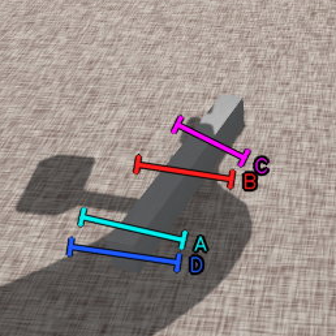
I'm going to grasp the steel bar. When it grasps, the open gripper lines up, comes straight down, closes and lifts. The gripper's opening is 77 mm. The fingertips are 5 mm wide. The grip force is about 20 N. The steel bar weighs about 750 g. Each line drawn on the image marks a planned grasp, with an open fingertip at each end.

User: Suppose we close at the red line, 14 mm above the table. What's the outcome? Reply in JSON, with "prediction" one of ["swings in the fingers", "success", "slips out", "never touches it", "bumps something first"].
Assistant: {"prediction": "success"}
